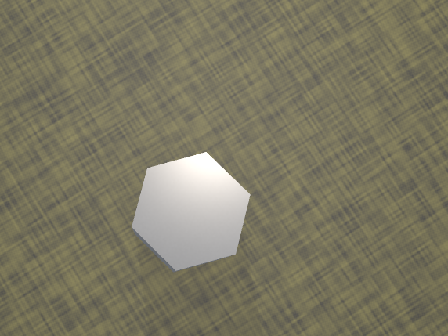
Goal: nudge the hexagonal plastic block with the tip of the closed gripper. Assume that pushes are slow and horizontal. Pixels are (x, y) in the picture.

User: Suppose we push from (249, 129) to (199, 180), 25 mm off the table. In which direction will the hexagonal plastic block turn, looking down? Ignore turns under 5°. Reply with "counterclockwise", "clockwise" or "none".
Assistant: counterclockwise
